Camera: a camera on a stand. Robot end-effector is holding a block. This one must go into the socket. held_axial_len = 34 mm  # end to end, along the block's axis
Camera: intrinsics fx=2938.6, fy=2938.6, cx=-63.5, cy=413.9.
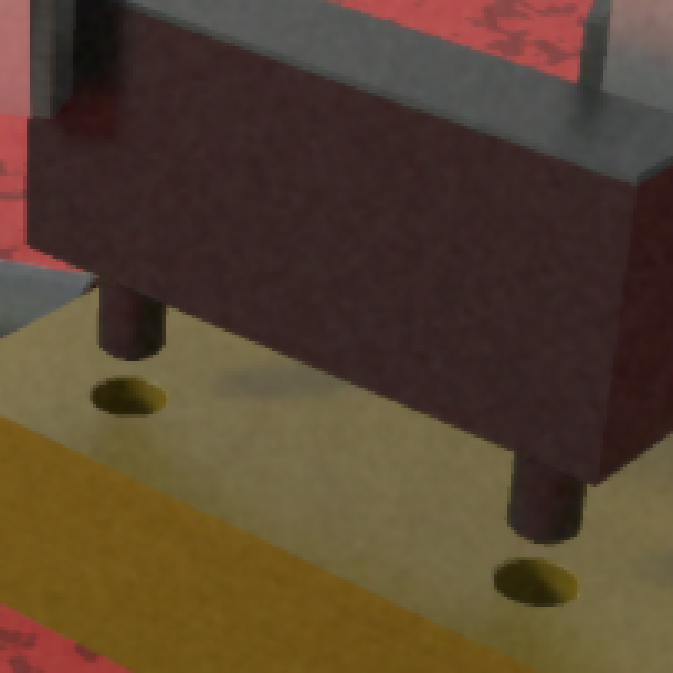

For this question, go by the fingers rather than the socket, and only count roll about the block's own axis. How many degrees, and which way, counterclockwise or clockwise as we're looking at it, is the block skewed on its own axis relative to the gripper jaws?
23 degrees clockwise
